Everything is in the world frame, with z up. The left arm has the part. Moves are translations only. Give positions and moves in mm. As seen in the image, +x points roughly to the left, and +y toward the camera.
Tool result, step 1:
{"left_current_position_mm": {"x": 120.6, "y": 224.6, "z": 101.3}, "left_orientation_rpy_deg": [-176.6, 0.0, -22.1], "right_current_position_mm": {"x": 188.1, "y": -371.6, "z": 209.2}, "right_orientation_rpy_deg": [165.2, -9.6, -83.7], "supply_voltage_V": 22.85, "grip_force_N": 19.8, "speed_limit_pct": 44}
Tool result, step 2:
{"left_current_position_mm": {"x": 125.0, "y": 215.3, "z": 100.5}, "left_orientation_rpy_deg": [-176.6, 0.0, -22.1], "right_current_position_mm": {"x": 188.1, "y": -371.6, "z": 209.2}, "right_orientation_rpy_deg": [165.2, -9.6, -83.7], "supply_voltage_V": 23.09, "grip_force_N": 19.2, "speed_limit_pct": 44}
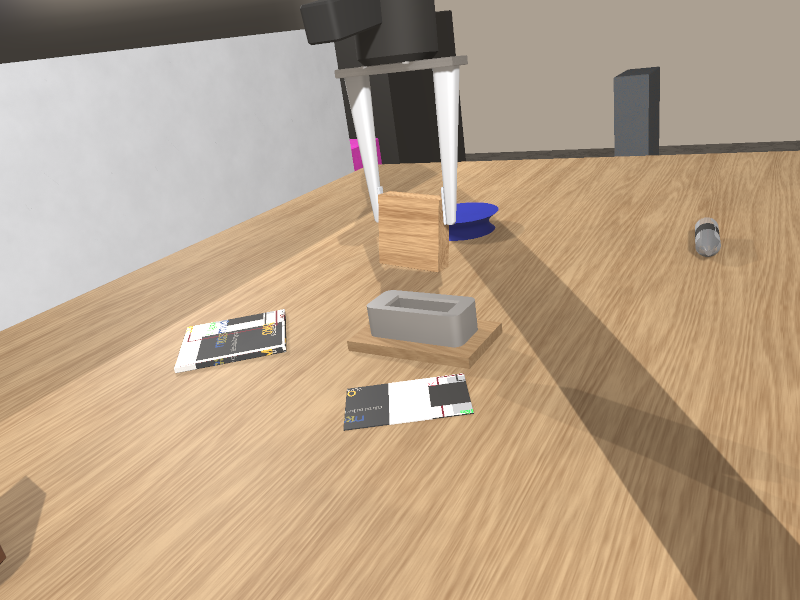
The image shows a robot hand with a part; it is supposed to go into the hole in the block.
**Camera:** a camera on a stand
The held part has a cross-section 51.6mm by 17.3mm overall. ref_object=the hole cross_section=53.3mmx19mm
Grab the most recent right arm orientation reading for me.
[165.2, -9.6, -83.7]

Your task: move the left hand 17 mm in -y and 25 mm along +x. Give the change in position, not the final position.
{"x": 25.0, "y": -17.0, "z": 0.0}
